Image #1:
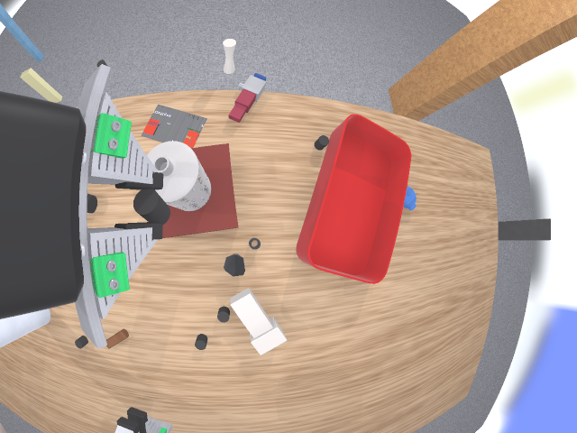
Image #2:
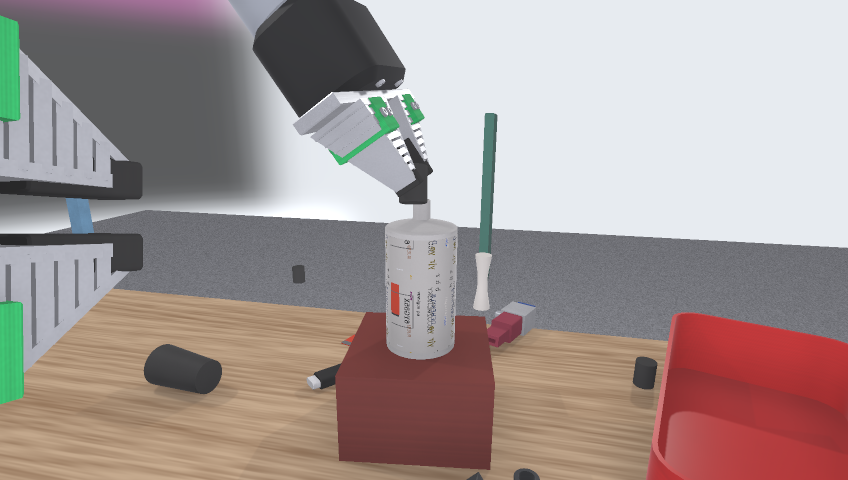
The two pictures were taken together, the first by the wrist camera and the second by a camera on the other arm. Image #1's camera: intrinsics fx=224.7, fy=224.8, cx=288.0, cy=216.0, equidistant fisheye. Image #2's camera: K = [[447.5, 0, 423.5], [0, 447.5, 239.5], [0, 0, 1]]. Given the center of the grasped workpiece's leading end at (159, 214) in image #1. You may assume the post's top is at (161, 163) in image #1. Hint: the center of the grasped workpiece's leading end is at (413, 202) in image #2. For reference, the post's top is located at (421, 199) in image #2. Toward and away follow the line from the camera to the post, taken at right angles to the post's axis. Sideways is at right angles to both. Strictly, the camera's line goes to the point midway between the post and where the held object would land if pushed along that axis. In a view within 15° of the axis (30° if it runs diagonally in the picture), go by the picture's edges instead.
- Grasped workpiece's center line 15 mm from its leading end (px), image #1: (149, 204)
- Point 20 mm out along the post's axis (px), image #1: (150, 154)
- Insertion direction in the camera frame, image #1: [-0.22, 0.06, 0.97]
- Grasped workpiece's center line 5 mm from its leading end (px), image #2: (413, 193)
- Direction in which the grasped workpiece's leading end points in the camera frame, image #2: [0.00, 1.00, -0.05]
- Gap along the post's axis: 3.6 mm
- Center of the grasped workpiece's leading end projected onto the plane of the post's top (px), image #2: (413, 209)
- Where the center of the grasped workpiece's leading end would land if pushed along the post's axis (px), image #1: (161, 214)
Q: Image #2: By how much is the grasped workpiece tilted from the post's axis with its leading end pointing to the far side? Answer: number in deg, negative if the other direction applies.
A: -17
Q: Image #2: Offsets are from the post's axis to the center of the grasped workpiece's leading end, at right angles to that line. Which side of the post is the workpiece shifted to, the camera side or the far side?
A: The camera side, 32.3 mm.
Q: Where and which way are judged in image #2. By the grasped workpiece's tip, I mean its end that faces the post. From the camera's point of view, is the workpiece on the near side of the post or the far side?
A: The near side.
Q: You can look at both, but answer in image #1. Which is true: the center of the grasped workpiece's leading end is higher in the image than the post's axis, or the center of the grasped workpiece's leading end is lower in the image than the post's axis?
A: Lower
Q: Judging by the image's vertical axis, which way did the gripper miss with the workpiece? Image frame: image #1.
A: Down
